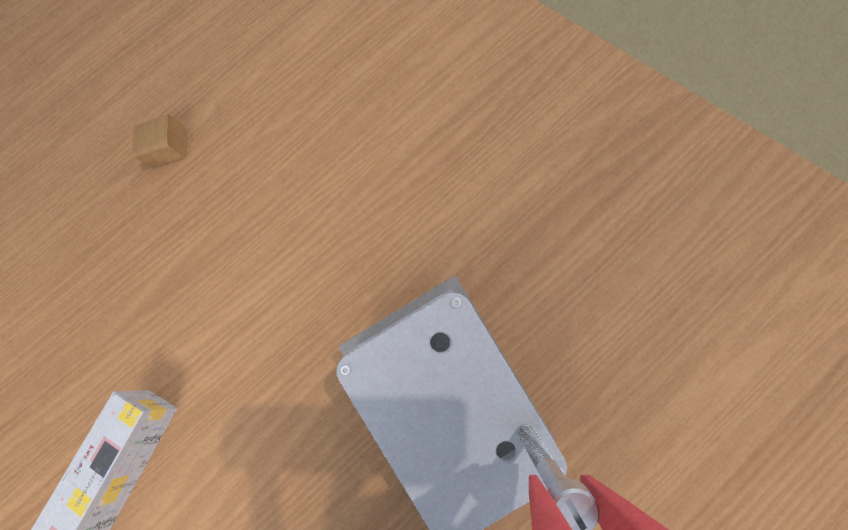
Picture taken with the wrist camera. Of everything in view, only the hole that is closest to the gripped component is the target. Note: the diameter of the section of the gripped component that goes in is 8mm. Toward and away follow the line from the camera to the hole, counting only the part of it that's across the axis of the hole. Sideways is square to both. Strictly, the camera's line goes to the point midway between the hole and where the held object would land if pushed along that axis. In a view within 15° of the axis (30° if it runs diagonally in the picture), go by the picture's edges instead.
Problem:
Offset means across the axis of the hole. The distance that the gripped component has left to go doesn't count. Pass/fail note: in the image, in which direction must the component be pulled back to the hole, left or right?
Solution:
Left
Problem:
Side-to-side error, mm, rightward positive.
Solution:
12.1 mm
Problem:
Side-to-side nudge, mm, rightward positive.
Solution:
-12.1 mm
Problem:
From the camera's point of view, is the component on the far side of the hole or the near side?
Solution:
The near side
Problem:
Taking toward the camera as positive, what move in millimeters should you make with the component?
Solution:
-4.4 mm
